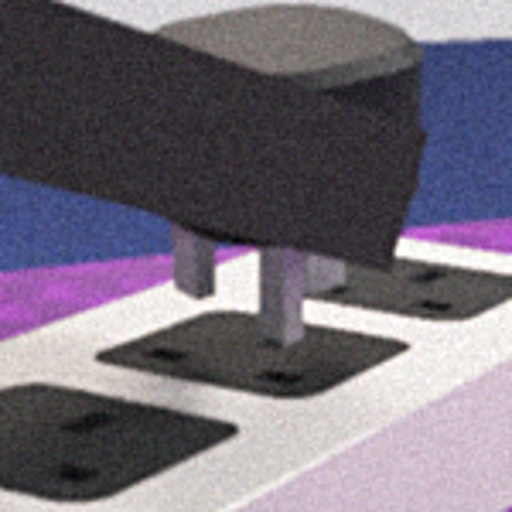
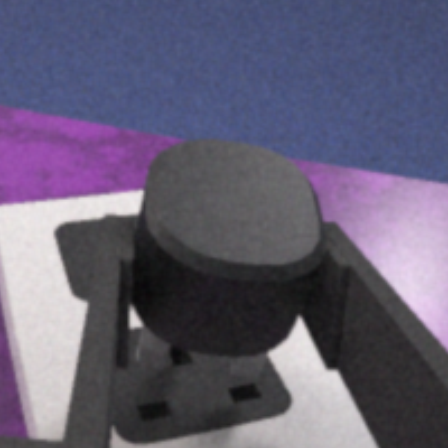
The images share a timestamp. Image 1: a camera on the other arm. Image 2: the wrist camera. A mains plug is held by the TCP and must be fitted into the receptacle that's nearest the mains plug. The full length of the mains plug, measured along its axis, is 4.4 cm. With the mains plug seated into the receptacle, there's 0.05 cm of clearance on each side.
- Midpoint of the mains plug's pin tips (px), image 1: [283, 300]
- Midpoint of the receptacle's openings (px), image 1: [255, 350]
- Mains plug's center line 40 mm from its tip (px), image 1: [280, 63]
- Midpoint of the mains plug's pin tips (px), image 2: [195, 336]
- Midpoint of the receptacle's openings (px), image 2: [187, 373]
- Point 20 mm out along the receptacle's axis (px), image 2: [194, 313]
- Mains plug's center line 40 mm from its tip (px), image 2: [233, 212]
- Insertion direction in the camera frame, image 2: [-0.06, 0.91, 0.42]
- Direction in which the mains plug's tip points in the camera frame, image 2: [-0.17, 0.85, 0.49]
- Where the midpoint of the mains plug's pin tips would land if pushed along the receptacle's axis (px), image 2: [193, 359]
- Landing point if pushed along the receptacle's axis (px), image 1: [284, 347]
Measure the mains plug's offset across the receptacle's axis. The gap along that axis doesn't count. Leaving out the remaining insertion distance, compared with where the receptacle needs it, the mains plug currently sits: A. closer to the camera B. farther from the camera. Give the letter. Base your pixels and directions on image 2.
B
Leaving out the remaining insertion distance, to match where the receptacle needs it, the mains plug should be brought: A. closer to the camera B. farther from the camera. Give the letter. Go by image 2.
A
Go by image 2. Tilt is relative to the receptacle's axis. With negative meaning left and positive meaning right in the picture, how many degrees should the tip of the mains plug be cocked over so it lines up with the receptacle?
7°
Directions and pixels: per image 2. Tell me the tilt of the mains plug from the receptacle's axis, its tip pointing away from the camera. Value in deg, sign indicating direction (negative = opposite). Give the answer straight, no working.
5
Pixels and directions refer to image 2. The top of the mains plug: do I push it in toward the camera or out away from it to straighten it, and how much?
Out away from the camera, 5 degrees
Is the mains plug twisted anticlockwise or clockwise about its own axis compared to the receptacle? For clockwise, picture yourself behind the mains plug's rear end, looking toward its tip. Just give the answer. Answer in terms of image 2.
Clockwise
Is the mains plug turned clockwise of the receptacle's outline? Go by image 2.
Yes.
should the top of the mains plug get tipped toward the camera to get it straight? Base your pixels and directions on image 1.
no
